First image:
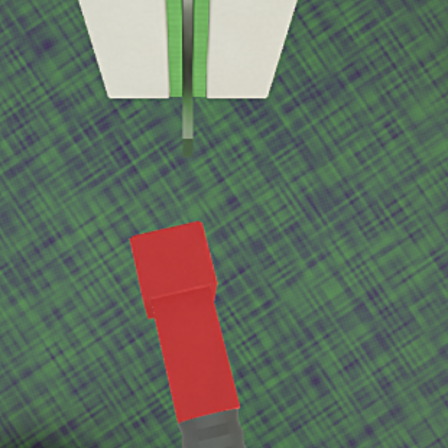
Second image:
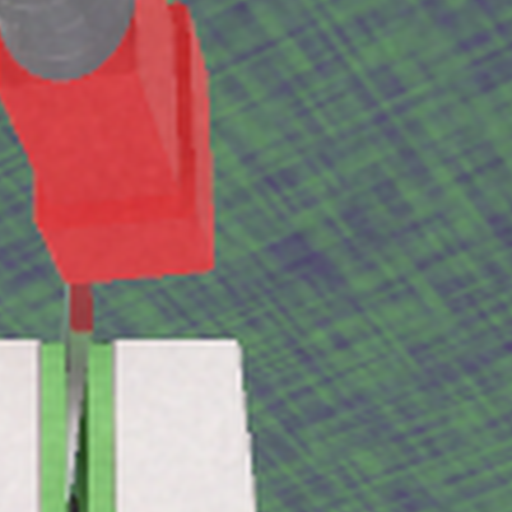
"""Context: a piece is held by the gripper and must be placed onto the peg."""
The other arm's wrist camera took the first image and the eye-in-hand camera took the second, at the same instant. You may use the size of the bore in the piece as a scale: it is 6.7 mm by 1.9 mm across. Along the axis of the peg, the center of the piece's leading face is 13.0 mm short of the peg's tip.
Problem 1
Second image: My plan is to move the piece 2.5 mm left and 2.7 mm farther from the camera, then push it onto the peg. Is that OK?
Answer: No. That move goes the wrong way. Tilt the piece's tail end 13.3° right, pivoting on its leading end. Move the piece 2.5 mm left and 2.7 mm closer to the camera. Then push it straight on.
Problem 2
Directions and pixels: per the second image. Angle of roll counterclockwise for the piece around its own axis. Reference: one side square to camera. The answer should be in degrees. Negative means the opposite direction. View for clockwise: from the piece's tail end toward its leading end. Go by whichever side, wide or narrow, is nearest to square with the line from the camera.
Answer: -17.2
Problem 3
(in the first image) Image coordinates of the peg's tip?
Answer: [187, 148]
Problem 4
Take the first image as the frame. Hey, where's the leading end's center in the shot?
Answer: [166, 242]
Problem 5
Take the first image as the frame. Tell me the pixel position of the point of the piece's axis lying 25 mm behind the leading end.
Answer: [210, 430]
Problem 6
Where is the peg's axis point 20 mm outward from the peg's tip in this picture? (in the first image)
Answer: [187, 289]
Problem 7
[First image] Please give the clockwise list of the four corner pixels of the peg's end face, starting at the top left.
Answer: [182, 138], [193, 138], [192, 156], [182, 156]
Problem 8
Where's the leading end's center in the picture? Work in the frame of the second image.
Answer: [135, 175]
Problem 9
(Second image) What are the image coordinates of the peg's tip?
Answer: [81, 288]
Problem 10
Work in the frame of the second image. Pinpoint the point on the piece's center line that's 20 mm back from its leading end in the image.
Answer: [76, 18]
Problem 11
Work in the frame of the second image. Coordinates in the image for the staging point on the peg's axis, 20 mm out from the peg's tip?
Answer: [96, 160]
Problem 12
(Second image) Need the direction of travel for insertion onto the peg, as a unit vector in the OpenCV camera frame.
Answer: [0.00, 0.38, 0.92]
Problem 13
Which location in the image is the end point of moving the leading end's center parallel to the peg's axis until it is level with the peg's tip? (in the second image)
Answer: [122, 256]
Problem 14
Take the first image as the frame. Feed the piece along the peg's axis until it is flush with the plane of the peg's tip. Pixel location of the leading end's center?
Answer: [167, 154]
